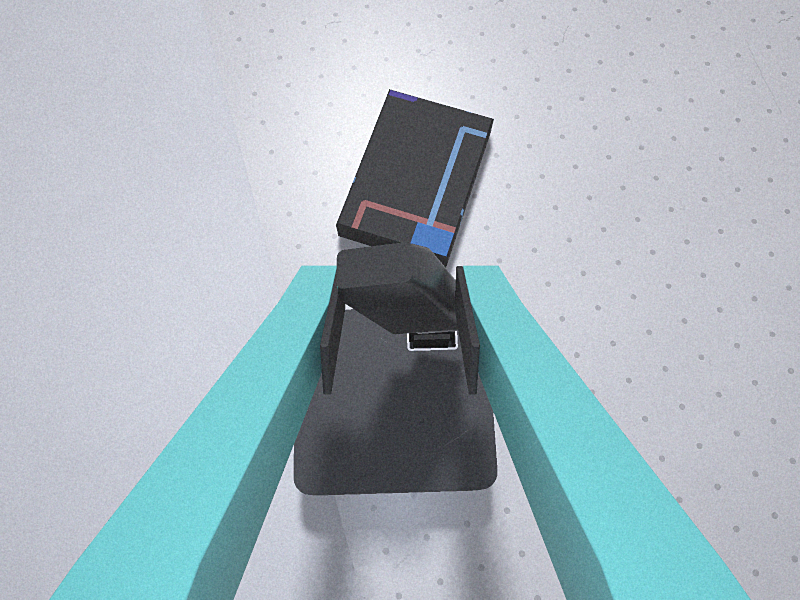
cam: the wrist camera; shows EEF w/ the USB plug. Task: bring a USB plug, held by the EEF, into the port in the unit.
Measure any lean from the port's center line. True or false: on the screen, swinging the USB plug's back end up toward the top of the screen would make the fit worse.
False
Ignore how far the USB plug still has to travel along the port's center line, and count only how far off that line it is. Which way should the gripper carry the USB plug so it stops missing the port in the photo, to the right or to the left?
It should carry it to the left.
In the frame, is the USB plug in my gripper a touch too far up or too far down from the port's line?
up
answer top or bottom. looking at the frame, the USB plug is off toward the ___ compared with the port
top
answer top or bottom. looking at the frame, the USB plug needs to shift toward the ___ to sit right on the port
bottom
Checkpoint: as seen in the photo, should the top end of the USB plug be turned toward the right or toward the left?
right
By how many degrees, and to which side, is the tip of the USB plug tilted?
18° to the right
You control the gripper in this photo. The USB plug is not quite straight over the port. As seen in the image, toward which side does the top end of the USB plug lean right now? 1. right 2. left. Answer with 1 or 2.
2
